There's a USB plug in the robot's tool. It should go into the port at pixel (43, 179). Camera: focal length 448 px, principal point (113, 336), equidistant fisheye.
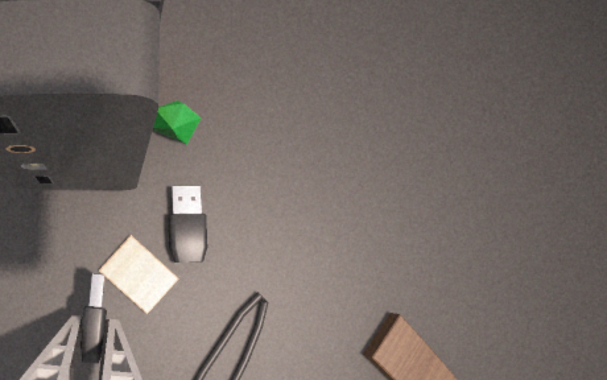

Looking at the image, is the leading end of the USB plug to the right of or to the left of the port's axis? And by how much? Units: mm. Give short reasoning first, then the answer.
Tip at (98, 275), port at (43, 179)
Gap along the axis ≈ 35.0 mm
Pushed straight in, it lands at (102, 182)
Its miss has a component of 58.5 px to the right
Scale that way ≈ 2.71 px/mm
Offset = 58.5 / 2.71 = 21.6 mm
Final answer: 21.6 mm right
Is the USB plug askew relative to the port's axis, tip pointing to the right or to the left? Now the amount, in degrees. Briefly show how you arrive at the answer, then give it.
Tip at (98, 275)
30 mm back along its center line: (91, 356)
If it were straight, that would be at (96, 355)
The difference has a component of 5.6 px to the left
At about 2.67 px/mm, that's 5.6 / 2.67 = 2.1 mm
Its tail end leans asin(2.1 / 30) = 4° that way, so its tip points to the right
Final answer: 4 degrees right
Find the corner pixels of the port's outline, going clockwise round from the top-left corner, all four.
(34, 176), (47, 176), (52, 183), (39, 183)
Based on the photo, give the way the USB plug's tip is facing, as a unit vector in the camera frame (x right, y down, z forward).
[0.09, -1.00, -0.02]
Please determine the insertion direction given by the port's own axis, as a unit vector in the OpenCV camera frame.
[0.03, -0.99, -0.14]
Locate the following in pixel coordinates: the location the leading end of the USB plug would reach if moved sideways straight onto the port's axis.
(40, 274)
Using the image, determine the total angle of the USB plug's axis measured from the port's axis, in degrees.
8
